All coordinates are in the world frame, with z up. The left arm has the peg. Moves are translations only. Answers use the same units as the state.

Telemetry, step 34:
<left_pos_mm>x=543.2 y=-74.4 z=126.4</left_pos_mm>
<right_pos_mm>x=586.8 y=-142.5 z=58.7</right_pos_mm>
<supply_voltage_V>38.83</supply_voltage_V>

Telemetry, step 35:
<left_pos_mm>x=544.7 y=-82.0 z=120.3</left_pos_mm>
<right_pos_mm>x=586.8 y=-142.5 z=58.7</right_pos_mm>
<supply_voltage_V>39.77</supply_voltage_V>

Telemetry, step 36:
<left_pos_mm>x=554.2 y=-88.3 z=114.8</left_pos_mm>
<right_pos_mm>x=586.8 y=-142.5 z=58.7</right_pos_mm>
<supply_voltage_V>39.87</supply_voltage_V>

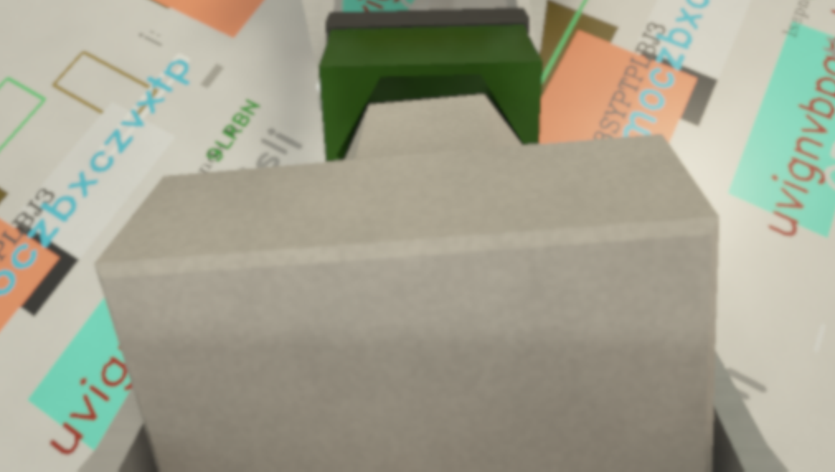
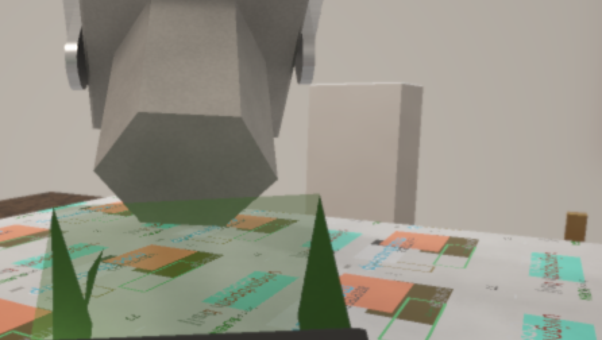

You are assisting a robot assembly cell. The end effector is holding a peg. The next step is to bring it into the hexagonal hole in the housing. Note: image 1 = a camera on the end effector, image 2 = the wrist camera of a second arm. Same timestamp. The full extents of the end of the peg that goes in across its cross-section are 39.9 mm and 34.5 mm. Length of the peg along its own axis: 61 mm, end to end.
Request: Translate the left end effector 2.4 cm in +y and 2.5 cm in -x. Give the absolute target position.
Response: x=529.2 y=-64.3 z=114.8
